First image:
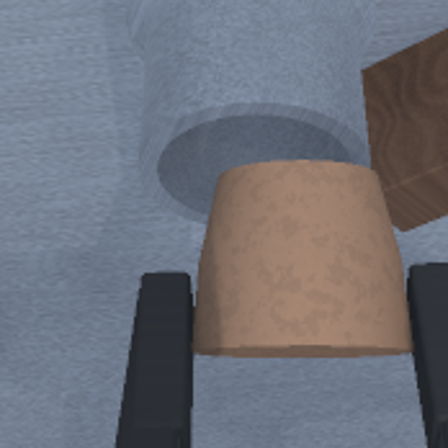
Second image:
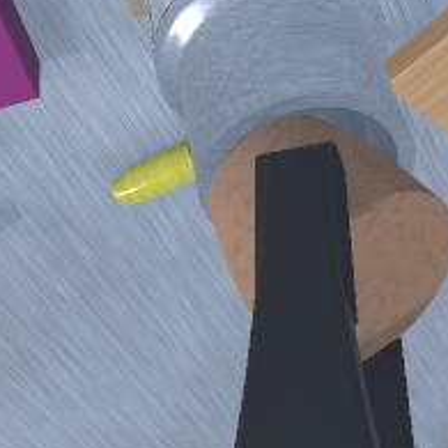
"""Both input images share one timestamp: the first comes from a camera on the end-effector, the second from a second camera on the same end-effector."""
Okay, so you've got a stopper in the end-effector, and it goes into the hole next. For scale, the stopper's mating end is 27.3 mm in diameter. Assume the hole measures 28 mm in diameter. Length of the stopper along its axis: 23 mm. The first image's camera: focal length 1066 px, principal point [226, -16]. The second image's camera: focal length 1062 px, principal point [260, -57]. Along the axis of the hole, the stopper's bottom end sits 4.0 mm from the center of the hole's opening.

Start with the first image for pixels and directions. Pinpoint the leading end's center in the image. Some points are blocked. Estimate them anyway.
[297, 178]
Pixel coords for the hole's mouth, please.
[254, 171]
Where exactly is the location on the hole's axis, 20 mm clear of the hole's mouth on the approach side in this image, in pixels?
[257, 301]
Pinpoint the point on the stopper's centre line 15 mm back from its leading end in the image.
[300, 289]
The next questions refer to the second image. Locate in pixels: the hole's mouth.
[308, 175]
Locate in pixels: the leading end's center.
[276, 179]
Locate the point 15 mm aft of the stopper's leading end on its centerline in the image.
[333, 245]
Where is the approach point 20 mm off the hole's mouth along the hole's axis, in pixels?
[339, 284]
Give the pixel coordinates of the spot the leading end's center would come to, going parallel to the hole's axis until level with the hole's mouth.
[270, 159]
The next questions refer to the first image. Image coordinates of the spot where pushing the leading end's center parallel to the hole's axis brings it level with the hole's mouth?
[296, 153]
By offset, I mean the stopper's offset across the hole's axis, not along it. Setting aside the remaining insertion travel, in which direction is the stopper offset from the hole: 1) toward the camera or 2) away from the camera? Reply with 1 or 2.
1
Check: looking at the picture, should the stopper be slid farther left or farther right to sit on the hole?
Farther left
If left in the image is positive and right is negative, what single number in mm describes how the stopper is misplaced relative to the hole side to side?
-6 mm
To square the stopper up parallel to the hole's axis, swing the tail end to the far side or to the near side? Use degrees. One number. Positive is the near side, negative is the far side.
+20
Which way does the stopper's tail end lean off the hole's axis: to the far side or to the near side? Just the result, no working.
far side
